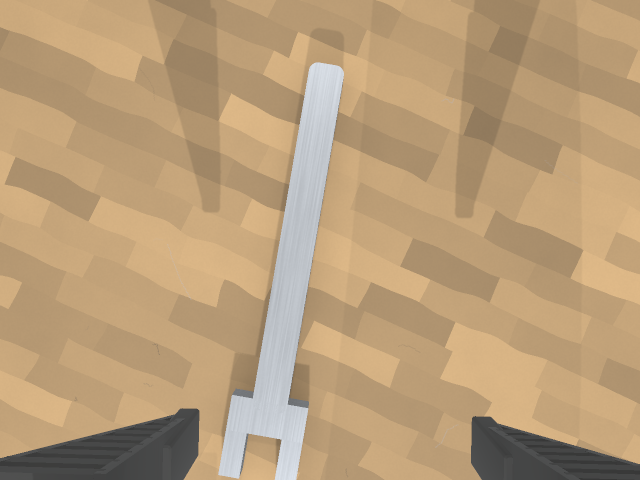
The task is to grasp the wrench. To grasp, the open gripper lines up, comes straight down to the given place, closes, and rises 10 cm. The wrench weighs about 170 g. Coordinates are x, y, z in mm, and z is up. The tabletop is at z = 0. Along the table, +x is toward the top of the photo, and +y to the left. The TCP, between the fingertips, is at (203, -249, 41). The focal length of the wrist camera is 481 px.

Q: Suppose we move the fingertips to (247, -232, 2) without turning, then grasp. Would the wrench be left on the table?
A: No
